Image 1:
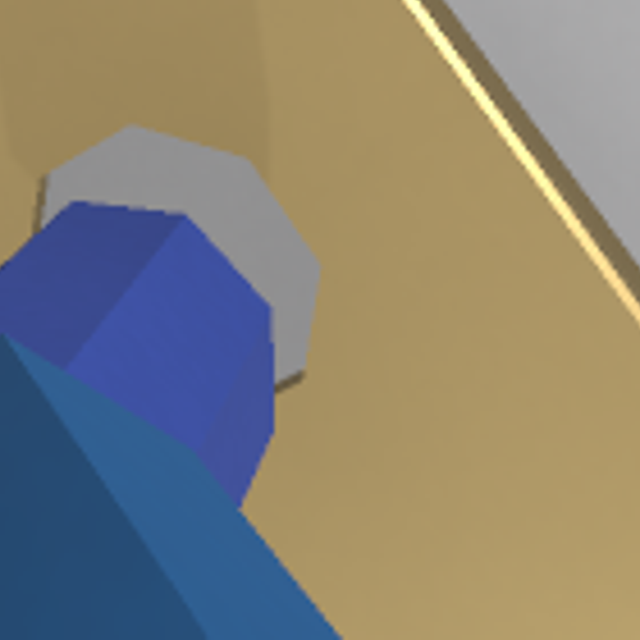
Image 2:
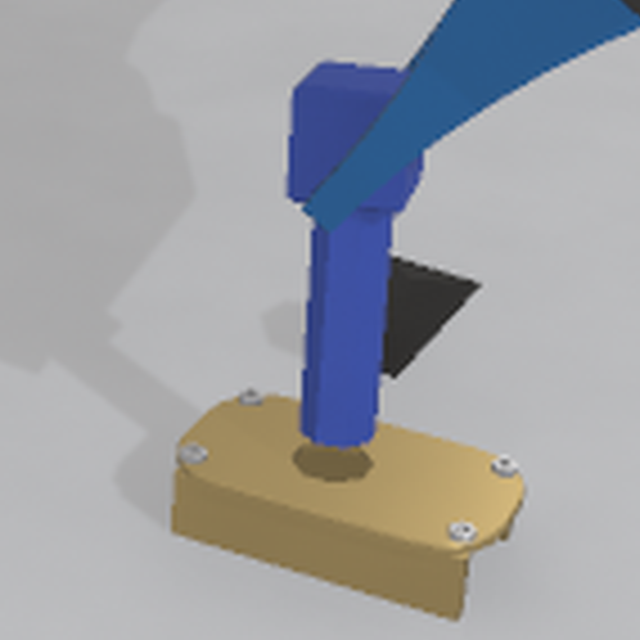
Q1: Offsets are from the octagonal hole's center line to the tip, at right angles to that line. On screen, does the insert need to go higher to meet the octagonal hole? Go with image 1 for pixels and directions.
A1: Yes
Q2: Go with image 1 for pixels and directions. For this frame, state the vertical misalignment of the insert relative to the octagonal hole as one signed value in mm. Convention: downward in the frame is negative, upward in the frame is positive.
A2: -1.0 mm
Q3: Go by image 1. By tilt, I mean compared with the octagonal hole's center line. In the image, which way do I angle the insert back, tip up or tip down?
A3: Tip up
